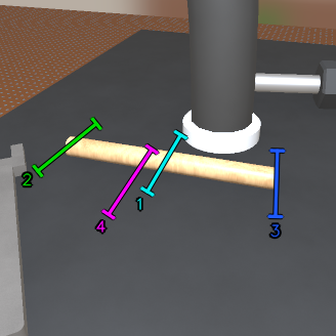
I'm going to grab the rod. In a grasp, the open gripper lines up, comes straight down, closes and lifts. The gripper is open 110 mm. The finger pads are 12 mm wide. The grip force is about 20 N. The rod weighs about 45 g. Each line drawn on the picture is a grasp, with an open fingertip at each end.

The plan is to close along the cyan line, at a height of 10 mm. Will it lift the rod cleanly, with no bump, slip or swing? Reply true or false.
true
